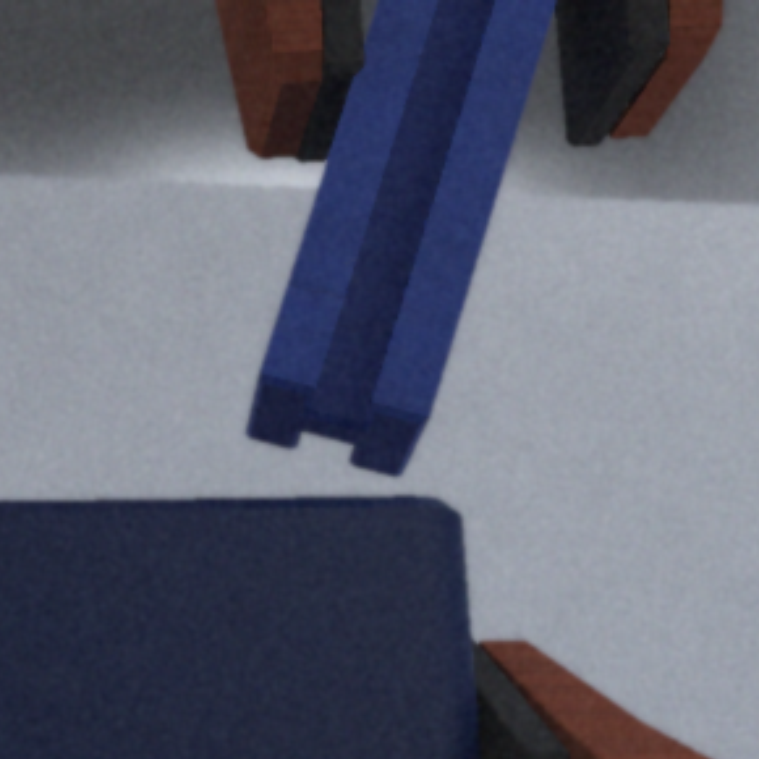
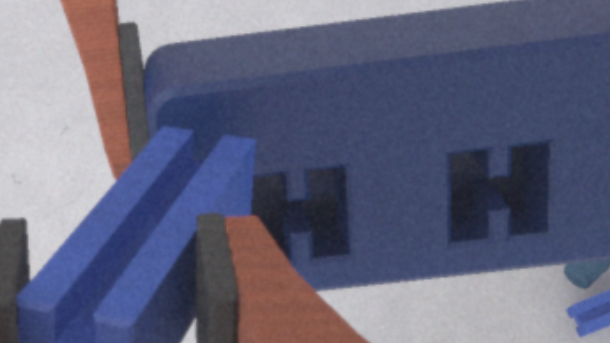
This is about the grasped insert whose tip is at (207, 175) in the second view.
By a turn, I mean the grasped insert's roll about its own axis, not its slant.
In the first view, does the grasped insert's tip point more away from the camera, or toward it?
Toward
